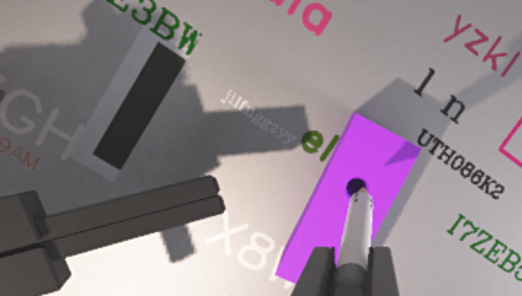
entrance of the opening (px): [356, 188]
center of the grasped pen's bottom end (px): [363, 187]
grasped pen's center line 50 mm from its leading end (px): [357, 228]
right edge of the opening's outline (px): [367, 188]
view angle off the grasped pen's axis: 17.3 degrees
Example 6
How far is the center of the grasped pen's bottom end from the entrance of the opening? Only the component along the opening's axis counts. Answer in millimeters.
Unclear when looking along the axis: roughly 0 to 20 mm. A look from the side would help.
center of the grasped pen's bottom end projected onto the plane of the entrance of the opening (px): [361, 181]
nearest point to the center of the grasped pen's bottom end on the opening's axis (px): [358, 195]
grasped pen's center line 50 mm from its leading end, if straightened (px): [373, 212]
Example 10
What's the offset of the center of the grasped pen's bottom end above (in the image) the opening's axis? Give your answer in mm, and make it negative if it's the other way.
3.5
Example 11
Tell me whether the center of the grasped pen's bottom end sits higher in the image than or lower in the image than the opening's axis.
higher
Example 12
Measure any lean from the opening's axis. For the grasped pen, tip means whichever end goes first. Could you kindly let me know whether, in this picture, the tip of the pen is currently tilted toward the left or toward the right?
The tip is tilted toward the right.
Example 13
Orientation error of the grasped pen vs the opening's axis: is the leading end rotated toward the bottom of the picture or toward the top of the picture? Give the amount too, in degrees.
up, 6.8 degrees
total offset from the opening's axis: 4.1 mm
